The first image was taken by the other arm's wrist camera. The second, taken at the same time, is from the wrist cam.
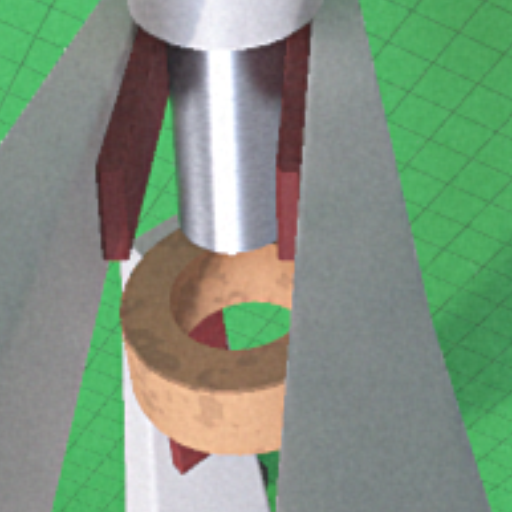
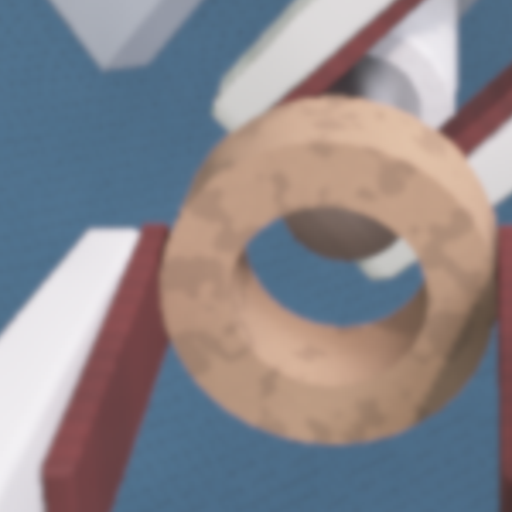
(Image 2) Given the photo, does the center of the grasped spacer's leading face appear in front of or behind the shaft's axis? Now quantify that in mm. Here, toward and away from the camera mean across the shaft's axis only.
0 mm
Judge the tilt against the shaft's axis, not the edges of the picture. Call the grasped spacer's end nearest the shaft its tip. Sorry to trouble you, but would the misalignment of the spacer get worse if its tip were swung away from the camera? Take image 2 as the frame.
No
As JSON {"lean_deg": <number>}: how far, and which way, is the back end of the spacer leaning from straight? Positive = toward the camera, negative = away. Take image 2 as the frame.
{"lean_deg": -4}
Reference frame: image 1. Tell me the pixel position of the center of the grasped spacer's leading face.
[241, 292]
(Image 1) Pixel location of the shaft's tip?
[236, 213]
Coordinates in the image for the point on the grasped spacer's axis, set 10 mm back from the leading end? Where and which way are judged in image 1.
[248, 354]
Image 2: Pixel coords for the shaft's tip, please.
[346, 198]
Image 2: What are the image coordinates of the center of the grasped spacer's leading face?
[339, 243]
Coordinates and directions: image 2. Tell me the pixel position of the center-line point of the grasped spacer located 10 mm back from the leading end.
[328, 297]
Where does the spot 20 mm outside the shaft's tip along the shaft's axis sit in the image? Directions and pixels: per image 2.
[331, 281]
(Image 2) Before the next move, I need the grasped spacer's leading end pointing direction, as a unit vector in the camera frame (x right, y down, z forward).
[0.03, -0.34, 0.94]
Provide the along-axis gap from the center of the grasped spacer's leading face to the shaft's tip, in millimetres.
11 mm
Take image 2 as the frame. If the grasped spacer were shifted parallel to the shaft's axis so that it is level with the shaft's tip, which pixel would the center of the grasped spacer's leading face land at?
[347, 198]
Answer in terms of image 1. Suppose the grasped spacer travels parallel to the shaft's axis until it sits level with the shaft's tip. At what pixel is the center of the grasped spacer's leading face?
[237, 213]
